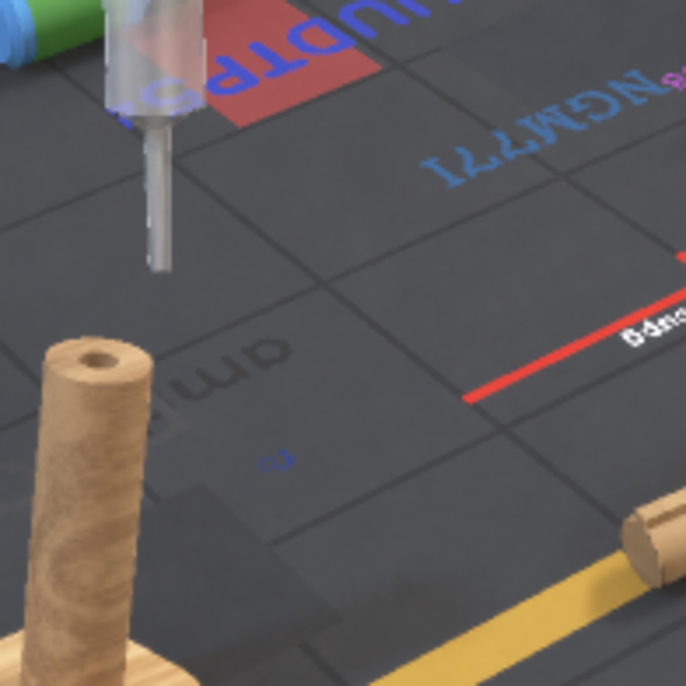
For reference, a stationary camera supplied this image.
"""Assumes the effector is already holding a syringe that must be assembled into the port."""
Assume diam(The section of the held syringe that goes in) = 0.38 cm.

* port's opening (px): [99, 360]
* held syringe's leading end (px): [160, 268]
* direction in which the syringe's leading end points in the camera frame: [0.01, 0.98, 0.19]
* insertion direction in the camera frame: [-0.11, 0.95, 0.29]
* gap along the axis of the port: 13 mm
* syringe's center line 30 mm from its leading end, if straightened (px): [179, 62]
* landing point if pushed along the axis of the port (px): [152, 357]

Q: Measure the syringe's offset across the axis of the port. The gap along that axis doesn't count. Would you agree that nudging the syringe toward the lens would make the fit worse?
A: No

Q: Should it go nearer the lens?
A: Yes

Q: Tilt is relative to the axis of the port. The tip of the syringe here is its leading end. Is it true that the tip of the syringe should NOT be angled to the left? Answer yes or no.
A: no

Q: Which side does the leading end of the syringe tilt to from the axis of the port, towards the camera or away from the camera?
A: towards

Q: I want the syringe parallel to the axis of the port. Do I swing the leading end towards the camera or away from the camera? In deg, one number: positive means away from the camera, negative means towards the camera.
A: +6
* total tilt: 9°
